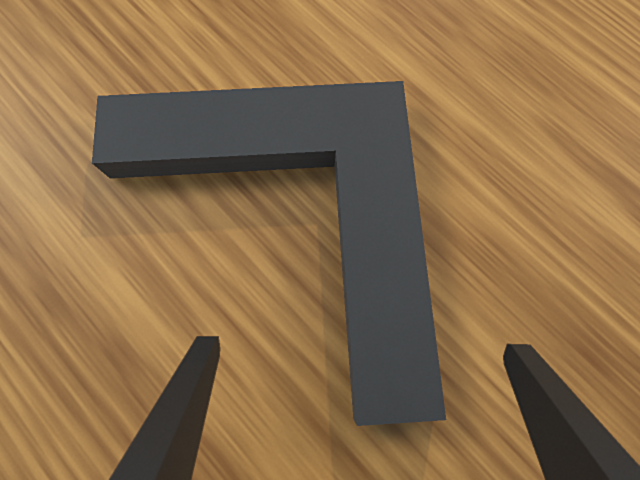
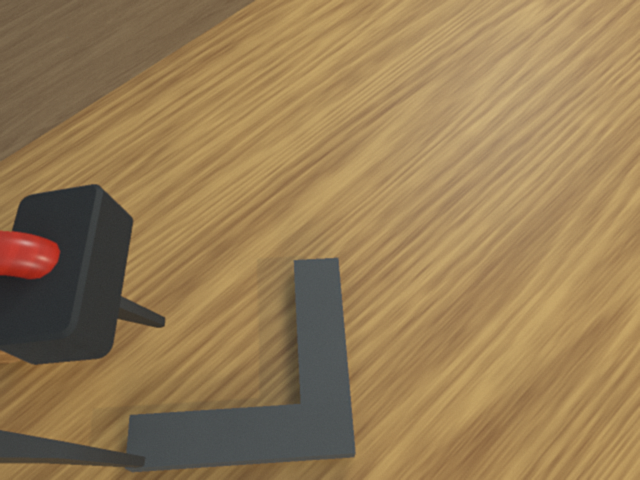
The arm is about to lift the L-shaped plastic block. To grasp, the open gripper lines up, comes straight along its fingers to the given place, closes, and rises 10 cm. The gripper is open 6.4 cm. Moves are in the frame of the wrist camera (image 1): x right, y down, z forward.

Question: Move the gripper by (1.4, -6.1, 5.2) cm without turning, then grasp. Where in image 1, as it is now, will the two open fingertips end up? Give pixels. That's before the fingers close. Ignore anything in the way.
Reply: (294, 130) and (478, 135)

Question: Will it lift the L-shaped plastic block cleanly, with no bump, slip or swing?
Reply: No

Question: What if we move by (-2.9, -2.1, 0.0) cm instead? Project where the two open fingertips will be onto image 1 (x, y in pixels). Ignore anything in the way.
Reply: (88, 248) and (374, 255)

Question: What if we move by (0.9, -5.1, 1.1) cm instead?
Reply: (265, 126) and (520, 133)
